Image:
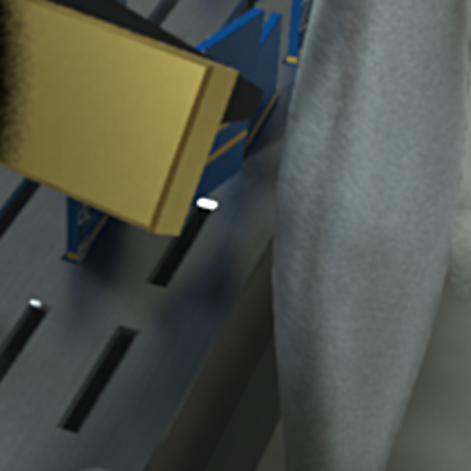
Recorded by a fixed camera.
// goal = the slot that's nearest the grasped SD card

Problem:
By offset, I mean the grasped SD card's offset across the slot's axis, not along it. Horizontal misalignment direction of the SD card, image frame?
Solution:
right
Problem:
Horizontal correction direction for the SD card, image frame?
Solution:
left
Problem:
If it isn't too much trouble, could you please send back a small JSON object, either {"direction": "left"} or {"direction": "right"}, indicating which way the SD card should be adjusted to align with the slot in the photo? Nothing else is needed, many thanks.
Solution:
{"direction": "left"}
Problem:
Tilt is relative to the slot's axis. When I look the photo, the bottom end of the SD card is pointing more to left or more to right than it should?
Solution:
left
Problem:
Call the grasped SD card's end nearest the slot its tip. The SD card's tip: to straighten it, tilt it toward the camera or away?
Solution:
Away, by 3°.
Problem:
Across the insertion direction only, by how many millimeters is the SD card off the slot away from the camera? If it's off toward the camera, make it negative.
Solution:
+1.7 mm
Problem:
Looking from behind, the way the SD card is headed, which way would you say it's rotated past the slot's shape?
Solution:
Clockwise.
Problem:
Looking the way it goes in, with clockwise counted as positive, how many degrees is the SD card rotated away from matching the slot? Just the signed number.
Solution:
+13
